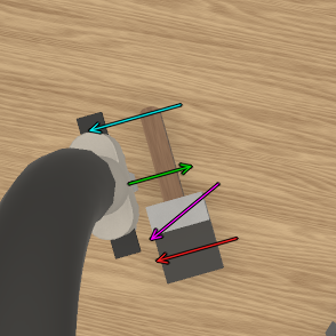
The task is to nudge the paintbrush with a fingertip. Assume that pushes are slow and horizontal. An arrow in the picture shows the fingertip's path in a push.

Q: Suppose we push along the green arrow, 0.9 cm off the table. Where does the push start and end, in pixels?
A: From [129, 183] to [190, 166]

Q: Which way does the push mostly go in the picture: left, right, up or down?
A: right

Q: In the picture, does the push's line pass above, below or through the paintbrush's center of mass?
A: Above it

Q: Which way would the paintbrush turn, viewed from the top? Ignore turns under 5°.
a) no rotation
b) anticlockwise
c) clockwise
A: c
